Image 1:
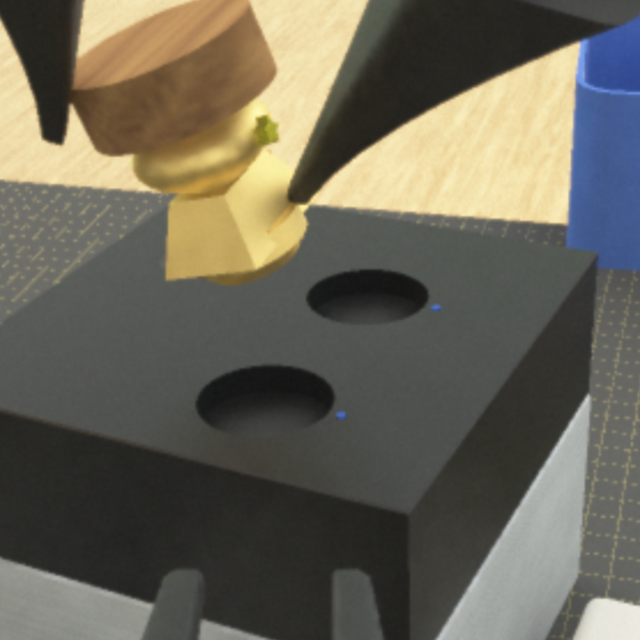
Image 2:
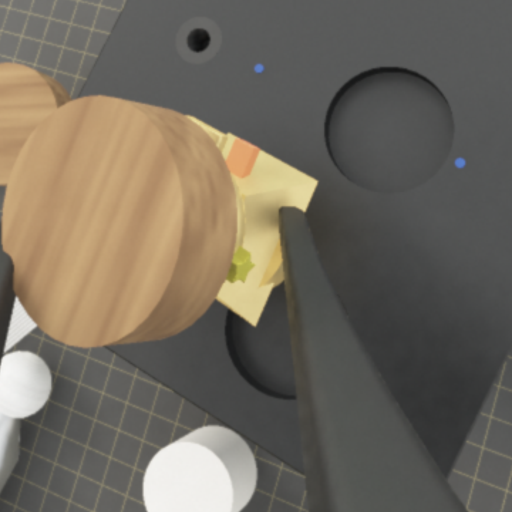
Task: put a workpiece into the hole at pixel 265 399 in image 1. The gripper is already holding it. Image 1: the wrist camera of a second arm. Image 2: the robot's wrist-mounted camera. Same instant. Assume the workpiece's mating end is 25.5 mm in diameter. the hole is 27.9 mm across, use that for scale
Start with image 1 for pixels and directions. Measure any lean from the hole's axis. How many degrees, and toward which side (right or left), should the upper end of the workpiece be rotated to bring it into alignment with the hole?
19.2° to the right
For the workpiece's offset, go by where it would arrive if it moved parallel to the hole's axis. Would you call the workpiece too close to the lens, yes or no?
No
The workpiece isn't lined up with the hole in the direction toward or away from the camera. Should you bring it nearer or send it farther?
Nearer
